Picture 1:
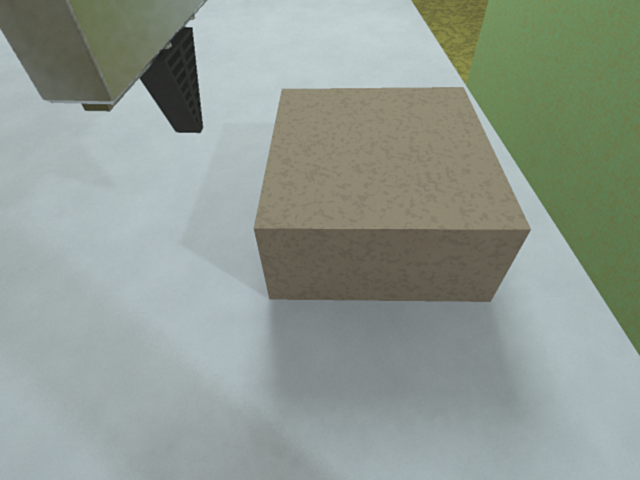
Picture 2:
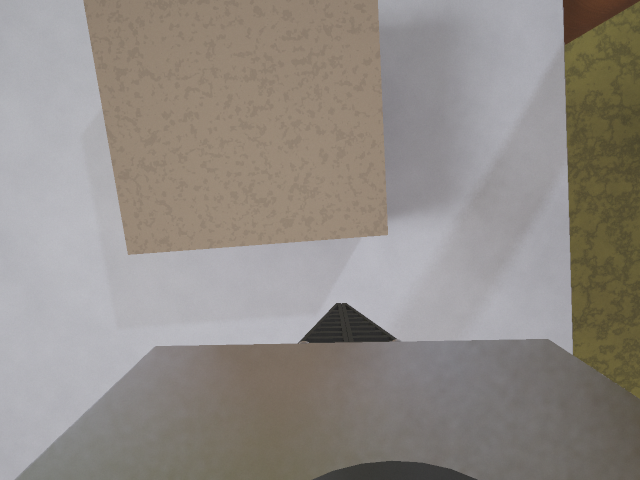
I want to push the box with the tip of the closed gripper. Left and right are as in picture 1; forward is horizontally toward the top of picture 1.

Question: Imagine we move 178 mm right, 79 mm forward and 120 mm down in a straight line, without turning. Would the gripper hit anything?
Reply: Yes.
